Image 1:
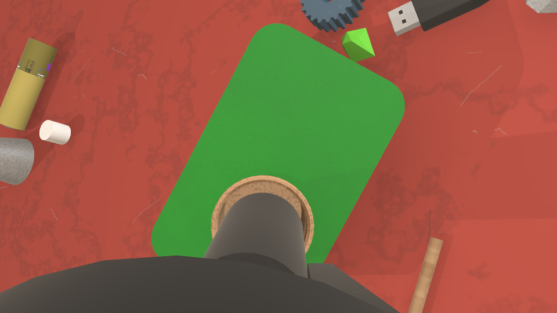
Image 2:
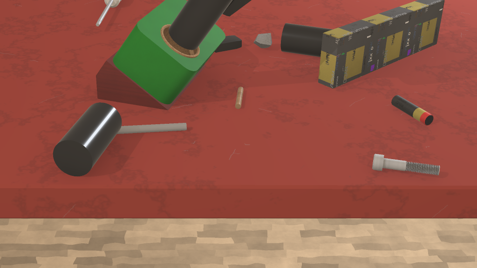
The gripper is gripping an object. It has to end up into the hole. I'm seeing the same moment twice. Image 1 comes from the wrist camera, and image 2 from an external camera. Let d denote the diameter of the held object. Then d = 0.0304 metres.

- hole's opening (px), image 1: x=262, y=227
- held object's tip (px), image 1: x=262, y=232
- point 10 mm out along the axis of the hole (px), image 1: x=262, y=233
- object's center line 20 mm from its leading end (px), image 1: x=258, y=250
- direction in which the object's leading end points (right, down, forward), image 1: [0.02, -0.13, 0.99]
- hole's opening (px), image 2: x=181, y=40
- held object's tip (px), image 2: x=183, y=37
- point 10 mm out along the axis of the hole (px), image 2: x=187, y=32
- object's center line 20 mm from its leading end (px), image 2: x=195, y=21
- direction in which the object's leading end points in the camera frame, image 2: [-0.53, 0.61, 0.59]
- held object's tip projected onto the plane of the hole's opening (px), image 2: x=181, y=40
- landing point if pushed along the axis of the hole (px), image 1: x=262, y=229
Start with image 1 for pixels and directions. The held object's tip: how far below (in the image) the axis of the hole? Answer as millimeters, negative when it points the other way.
+1
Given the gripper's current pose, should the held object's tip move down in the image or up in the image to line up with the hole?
up
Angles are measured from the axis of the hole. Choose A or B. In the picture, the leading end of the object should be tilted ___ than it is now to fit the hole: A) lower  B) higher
A
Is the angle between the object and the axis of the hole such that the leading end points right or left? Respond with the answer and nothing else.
right
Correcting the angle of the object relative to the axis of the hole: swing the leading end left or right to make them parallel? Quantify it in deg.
3° left
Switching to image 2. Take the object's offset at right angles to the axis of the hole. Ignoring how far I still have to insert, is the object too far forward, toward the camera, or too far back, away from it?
It's too far forward.
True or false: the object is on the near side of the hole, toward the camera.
True
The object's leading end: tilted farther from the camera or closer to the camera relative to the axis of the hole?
farther
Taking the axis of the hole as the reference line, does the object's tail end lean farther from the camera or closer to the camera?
closer
